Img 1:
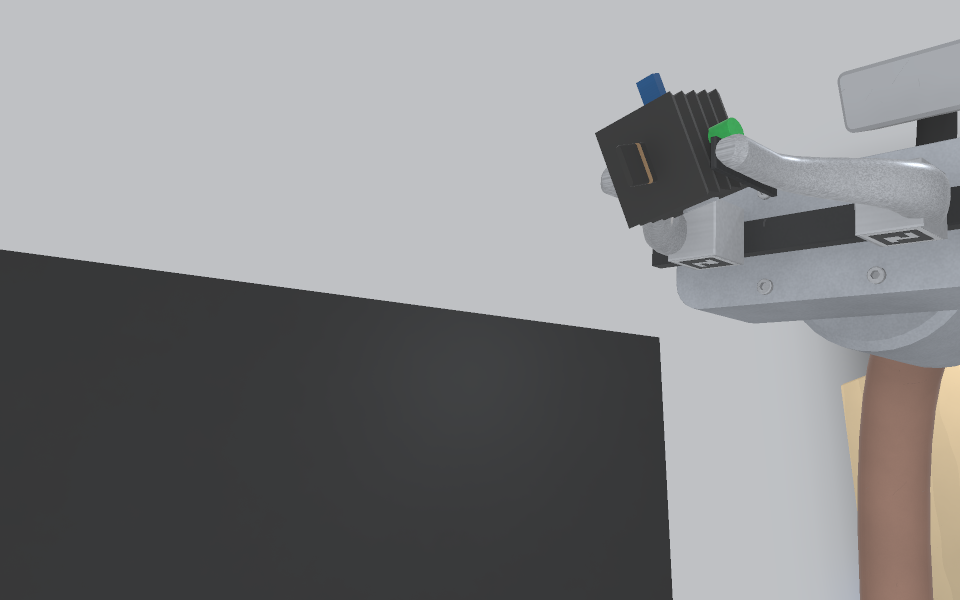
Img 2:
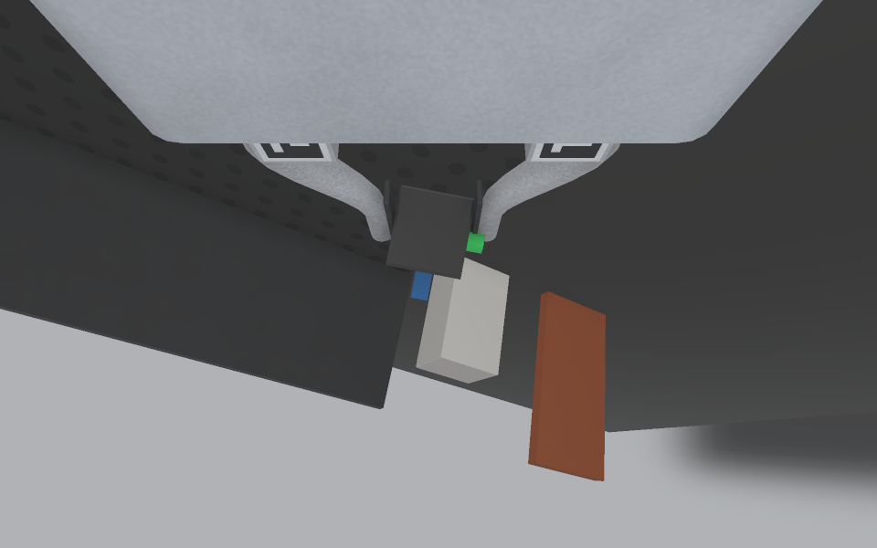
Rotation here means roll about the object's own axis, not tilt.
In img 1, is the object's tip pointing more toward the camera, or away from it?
toward
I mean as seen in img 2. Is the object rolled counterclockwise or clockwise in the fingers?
clockwise
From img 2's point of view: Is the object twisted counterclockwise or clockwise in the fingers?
clockwise
